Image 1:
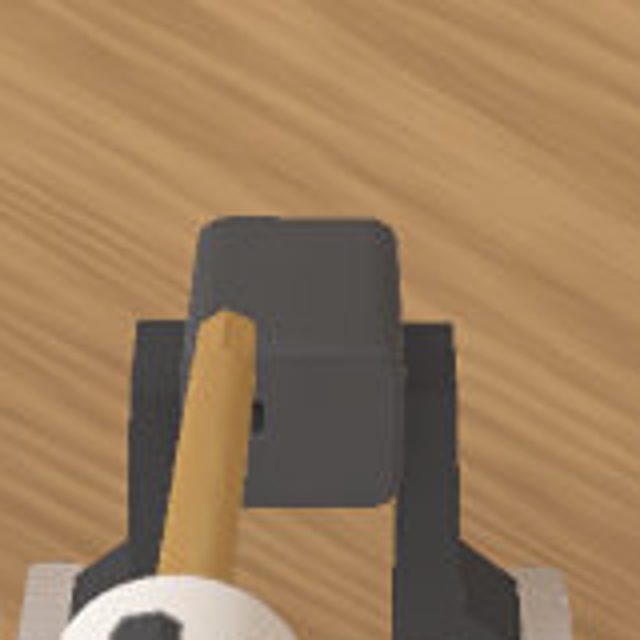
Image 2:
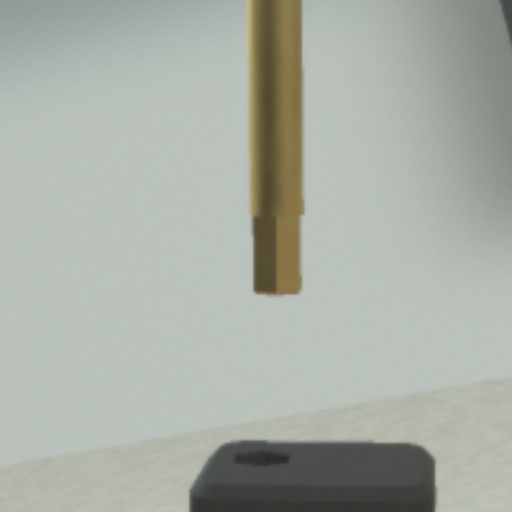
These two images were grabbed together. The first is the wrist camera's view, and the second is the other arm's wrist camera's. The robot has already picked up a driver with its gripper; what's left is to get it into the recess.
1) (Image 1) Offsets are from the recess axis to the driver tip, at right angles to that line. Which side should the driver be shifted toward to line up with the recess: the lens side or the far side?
the far side
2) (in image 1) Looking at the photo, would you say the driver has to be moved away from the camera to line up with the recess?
Yes
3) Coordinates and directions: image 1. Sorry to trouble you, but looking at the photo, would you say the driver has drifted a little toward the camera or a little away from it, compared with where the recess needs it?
toward
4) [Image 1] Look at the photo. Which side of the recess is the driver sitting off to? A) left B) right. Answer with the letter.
A
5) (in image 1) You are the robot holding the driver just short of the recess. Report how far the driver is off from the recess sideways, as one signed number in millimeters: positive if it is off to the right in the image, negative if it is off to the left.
-2.0 mm
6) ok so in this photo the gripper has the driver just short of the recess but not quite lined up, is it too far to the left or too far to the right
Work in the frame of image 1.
too far to the left
